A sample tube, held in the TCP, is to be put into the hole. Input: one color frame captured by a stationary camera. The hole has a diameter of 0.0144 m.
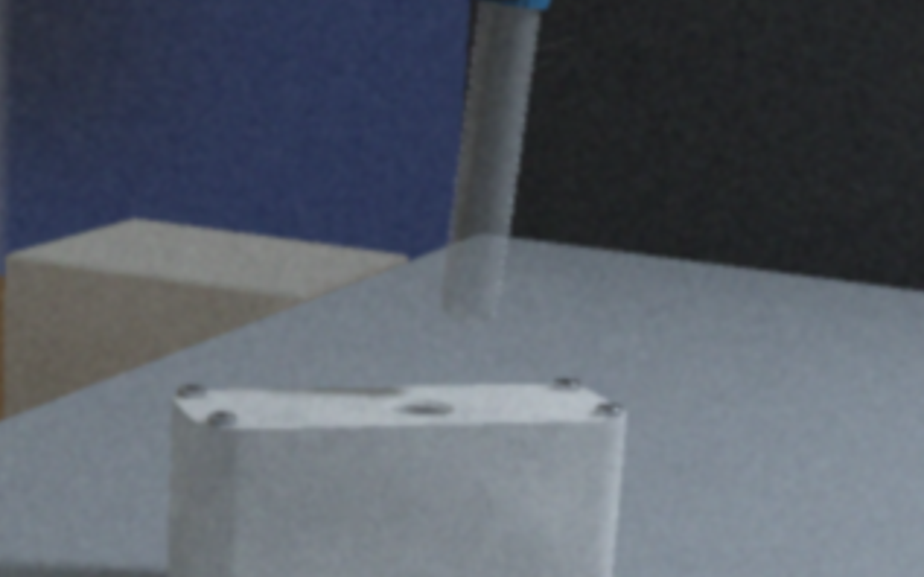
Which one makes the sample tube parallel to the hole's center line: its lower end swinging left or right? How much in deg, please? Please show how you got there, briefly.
Lower end at [465, 326]
50 mm back along its center line: [494, 117]
If it were straight, that would be at [479, 113]
The difference has a component of 15.1 px right
At about 4.3 px/mm, that's 15.1 / 4.3 = 3.5 mm
Its back end leans asin(3.5 / 50) = 4° that way, so its lower end points left
Answer: 4° right
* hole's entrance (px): [419, 407]
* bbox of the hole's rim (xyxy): [388, 399, 449, 414]
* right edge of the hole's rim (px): [449, 409]
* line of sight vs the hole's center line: 77°
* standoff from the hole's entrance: 16.9 mm
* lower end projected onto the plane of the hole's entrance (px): [461, 395]
